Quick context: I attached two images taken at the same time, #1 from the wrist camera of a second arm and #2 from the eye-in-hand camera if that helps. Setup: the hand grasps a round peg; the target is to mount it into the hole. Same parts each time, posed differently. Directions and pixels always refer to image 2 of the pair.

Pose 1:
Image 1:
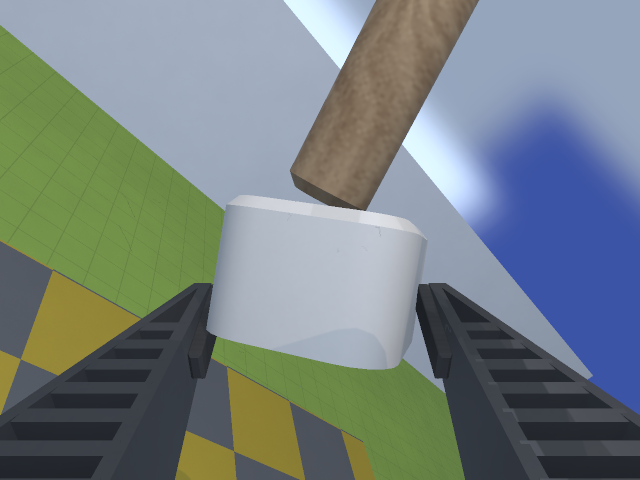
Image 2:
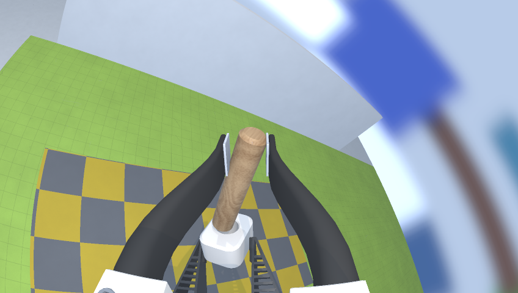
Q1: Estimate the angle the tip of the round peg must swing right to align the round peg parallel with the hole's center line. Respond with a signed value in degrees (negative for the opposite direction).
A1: 16
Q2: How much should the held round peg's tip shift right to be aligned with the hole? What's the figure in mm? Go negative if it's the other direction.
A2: 4
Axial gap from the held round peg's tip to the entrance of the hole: 2 mm

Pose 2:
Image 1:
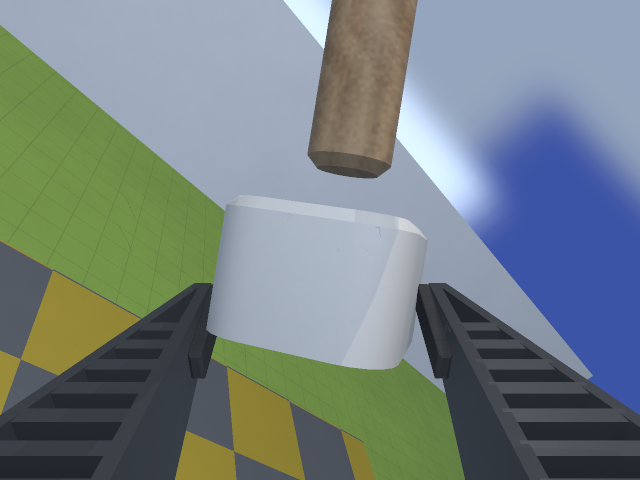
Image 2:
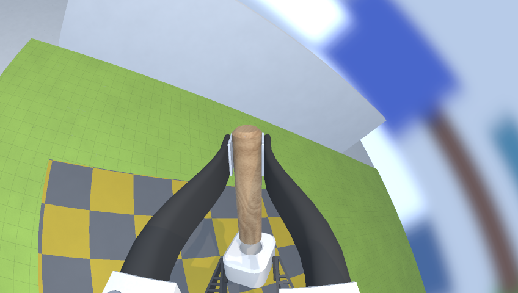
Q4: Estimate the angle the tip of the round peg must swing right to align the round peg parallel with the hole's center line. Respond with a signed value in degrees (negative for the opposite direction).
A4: 0
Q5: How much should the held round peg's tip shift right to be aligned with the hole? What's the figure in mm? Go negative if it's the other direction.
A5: 0
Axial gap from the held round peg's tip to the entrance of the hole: 8 mm

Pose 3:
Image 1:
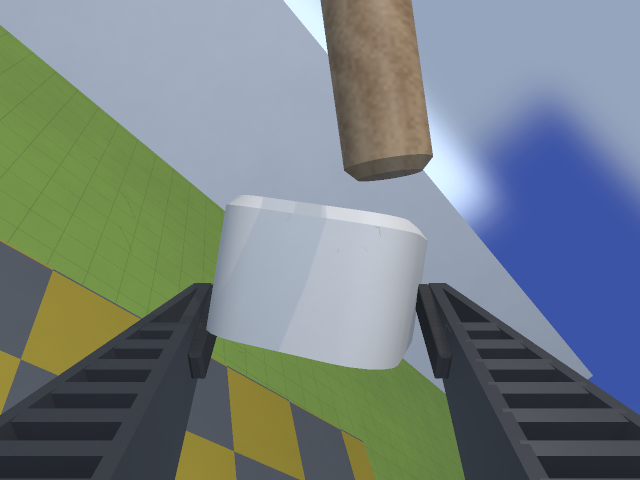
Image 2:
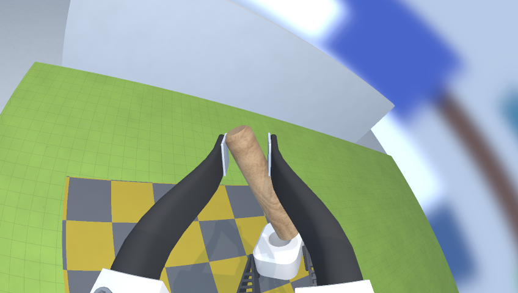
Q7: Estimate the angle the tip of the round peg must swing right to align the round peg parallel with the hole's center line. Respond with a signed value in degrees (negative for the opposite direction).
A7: -17
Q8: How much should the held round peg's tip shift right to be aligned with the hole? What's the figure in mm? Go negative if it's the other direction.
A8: -7
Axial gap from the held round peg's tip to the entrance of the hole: 8 mm
